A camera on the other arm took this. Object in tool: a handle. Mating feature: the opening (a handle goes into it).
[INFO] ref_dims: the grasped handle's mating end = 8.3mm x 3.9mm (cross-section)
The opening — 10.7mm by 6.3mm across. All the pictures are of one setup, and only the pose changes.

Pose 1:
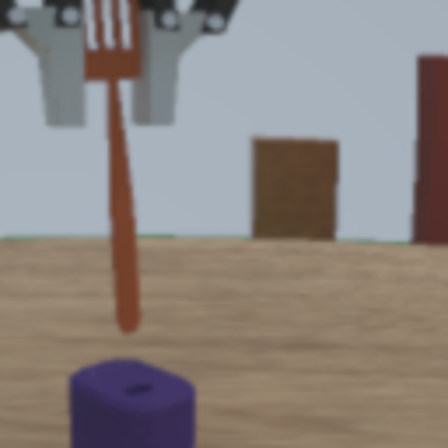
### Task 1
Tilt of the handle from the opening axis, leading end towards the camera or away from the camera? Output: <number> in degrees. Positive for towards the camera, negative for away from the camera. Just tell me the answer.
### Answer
-2

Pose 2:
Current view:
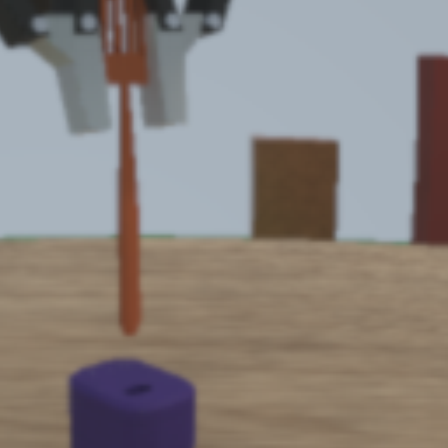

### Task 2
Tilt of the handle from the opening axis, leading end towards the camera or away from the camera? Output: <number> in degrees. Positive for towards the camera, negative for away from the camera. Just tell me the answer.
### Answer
2

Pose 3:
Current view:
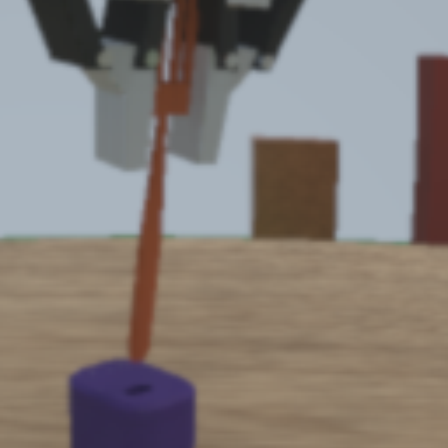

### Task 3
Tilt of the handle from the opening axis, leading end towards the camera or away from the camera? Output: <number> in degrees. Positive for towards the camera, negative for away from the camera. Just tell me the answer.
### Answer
-7

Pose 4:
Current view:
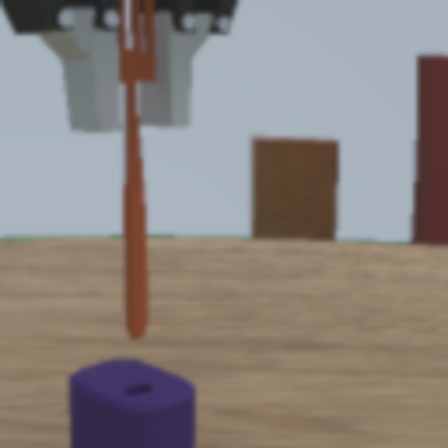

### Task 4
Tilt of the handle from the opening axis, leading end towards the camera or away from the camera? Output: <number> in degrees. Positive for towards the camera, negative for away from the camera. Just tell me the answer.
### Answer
0
